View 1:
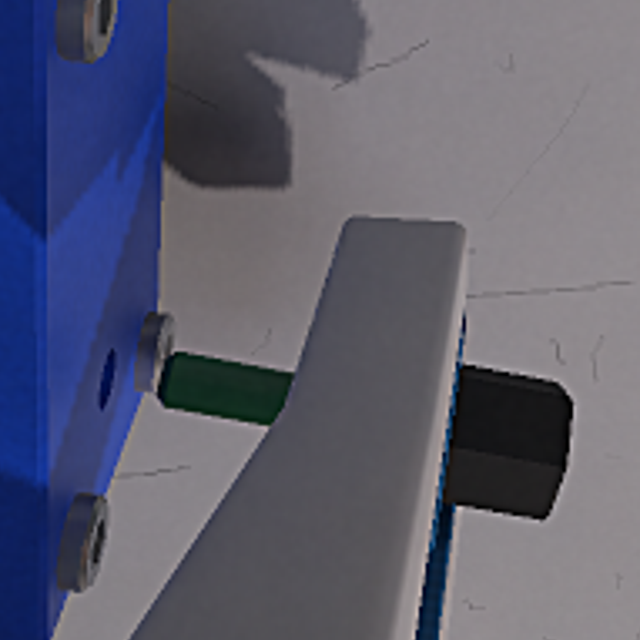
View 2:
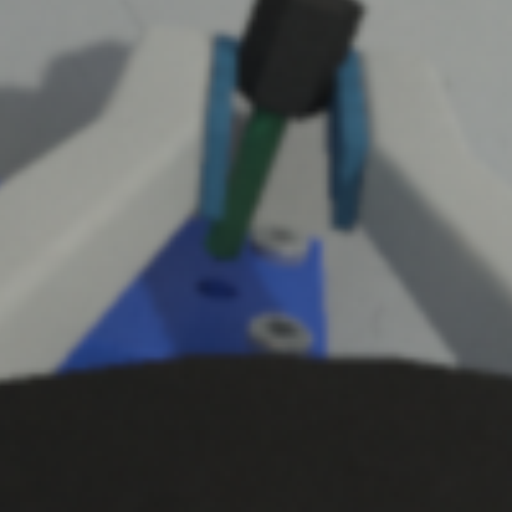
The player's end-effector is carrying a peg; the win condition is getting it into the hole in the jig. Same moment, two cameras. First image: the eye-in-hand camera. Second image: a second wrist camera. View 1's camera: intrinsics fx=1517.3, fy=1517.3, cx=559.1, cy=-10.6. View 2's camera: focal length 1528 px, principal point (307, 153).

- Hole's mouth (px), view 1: (107, 379)
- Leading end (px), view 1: (160, 377)
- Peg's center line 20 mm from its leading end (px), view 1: (418, 425)
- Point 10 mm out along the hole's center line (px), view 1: (240, 394)
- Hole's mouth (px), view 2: (217, 289)
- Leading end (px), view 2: (219, 255)
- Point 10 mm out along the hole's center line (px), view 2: (234, 207)
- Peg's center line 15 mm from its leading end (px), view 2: (264, 131)
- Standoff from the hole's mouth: 3.9 mm
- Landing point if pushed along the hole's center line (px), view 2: (213, 287)
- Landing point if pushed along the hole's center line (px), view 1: (108, 371)

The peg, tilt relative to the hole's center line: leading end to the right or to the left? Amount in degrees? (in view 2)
Left, 7°

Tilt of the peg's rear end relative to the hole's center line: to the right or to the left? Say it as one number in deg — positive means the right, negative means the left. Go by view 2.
+7

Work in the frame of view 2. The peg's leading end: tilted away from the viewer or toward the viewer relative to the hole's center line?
Toward

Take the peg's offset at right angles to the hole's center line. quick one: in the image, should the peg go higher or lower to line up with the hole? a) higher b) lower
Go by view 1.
b

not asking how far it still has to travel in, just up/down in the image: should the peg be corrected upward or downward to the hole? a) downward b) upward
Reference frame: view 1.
a
